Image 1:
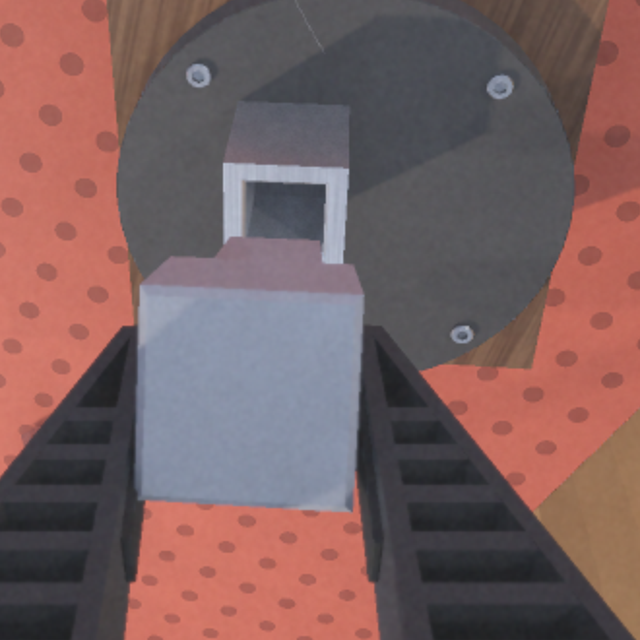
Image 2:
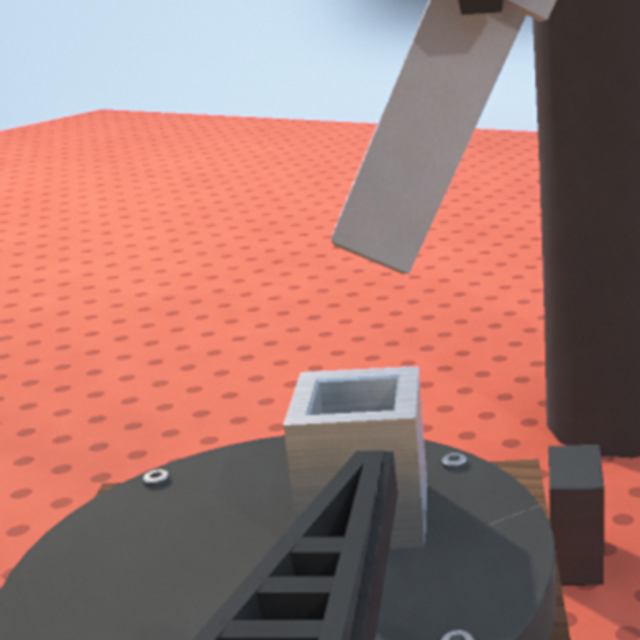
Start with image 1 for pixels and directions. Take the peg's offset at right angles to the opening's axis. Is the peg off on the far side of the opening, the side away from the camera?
No

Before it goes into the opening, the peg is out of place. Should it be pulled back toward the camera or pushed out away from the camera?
Pushed out

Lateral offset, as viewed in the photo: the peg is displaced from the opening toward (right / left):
Left

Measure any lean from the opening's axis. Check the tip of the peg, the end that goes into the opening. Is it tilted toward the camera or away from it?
Away from it

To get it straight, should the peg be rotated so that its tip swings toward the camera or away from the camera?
Toward the camera
